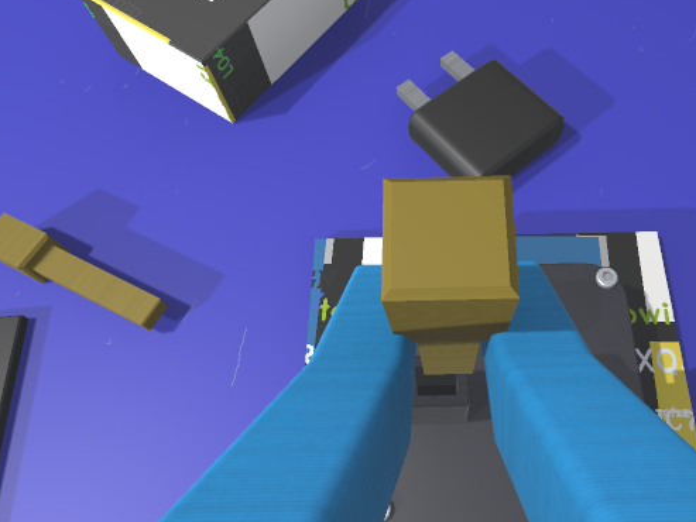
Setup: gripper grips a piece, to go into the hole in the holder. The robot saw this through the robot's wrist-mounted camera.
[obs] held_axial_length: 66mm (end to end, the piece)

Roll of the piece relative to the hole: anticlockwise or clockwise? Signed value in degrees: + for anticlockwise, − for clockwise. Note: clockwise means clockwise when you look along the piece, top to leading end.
0
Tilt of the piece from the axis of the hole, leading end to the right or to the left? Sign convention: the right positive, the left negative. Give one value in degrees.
0
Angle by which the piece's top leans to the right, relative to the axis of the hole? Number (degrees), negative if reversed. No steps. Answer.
0
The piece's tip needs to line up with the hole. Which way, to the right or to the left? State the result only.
left
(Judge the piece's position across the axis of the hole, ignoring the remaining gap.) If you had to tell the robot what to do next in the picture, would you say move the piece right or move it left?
I'd say move it left.
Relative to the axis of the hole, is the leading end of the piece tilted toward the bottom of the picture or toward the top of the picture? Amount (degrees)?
4° up
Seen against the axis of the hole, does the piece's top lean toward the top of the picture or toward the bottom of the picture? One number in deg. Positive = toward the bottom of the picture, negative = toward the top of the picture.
4
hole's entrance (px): (435, 380)
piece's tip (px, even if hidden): (448, 358)
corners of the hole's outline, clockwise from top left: (412, 365), (457, 364), (458, 394), (412, 395)
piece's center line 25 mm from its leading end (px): (448, 329)
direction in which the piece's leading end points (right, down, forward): [0.01, 0.36, 0.93]
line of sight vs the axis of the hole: 13°
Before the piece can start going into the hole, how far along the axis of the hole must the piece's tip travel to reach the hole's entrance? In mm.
Can't tell exactly when looking along the axis: roughly 13 to 28 mm. A look from the side would settle it.
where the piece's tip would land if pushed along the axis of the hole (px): (448, 380)
